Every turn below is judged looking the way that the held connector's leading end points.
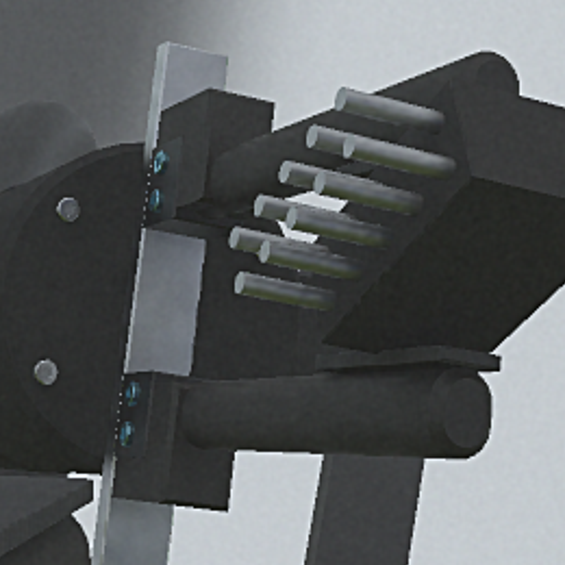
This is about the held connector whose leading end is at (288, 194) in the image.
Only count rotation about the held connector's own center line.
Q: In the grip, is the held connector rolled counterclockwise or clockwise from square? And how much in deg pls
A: 29.1° clockwise

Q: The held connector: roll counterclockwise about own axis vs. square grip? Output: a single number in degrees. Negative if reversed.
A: -29.1

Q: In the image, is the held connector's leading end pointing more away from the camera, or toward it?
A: Toward
